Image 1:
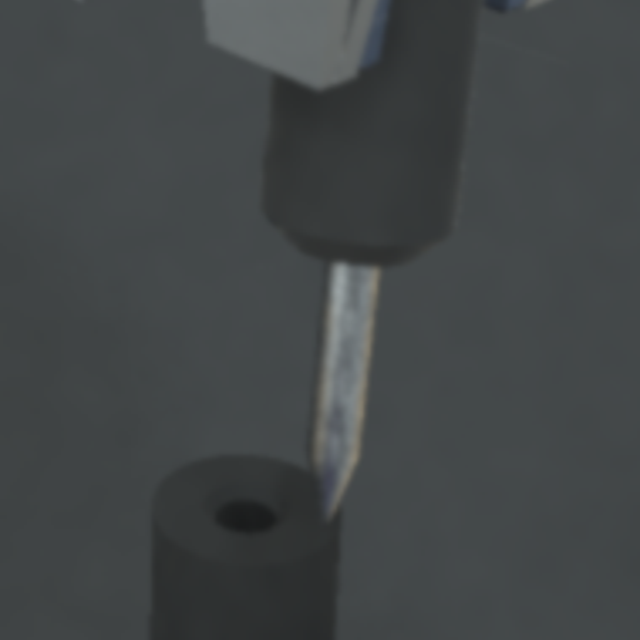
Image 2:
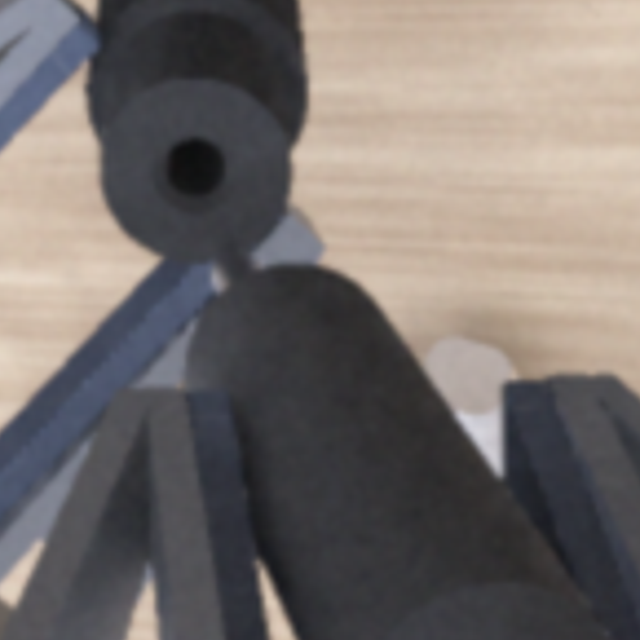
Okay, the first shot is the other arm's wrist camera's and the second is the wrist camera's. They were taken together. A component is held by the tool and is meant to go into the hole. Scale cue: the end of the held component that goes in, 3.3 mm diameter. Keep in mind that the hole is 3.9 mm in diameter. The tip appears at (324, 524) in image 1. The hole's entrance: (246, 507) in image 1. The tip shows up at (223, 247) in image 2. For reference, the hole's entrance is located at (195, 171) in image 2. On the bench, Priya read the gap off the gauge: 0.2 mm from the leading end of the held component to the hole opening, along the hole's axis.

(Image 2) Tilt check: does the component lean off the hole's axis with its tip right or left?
Left
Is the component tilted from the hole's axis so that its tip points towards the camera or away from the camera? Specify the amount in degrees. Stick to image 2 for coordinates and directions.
Away, 4°
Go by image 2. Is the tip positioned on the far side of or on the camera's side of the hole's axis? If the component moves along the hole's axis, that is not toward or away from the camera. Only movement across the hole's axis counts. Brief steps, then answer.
Image 2: tip at (223, 247), hole at (195, 171)
Image 1: tip at (324, 524), hole at (246, 507)
Let g be the gap along the axis, d the offset away from image 2's camera, and s the offset to the right in image 2
s ≈ 1.7 mm
In image 2 it looks 4.5 mm out along the axis: 0.35 g + 0.94 d - 0.01 s = 4.5
In image 1 it looks -0.8 mm out along the axis: 0.82 g - 0.35 d + 0.45 s = -0.8
Solving: g = 0.1 mm, d = 4.8 mm
Final answer: Far side
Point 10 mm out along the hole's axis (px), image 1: (250, 371)
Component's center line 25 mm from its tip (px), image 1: (365, 139)
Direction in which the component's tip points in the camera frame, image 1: [-0.06, 0.97, 0.23]
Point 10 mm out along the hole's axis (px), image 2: (194, 233)
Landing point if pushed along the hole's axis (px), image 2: (223, 246)
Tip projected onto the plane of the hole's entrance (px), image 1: (324, 527)
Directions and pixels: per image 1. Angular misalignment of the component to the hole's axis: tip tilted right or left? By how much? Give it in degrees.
Left, 3°
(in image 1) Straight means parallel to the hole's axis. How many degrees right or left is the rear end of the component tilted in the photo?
3° right.
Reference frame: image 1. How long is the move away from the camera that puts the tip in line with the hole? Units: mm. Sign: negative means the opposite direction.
1.5
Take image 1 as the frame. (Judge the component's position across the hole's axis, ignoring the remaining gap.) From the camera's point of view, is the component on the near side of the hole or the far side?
The near side.
